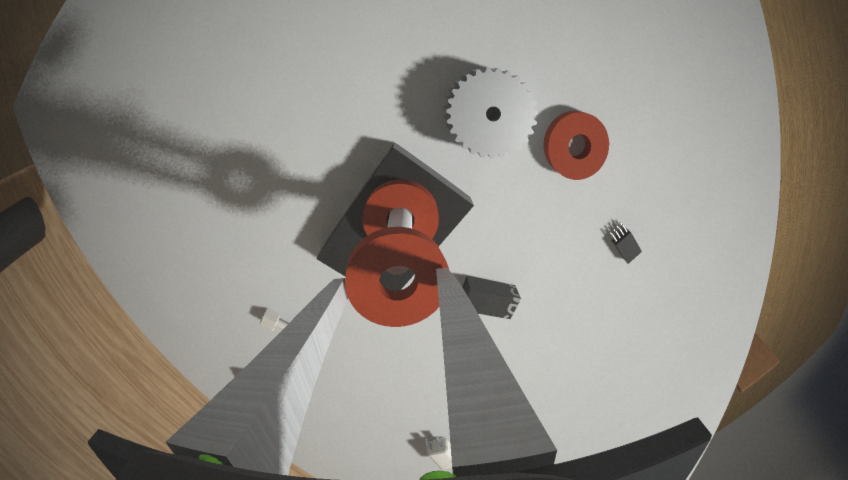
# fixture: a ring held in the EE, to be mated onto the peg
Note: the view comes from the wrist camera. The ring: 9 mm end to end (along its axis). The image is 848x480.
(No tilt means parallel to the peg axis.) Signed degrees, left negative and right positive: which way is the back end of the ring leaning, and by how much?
+7°
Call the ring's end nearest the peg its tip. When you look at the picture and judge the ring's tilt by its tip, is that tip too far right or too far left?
The tip is too far left.
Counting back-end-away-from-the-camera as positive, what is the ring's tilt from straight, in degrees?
-7 degrees
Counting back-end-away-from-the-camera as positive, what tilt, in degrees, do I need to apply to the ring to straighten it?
7 degrees
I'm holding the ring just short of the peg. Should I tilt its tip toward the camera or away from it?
Toward the camera.
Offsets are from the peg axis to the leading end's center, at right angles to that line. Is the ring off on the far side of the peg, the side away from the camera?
Yes
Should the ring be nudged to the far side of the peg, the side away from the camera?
No
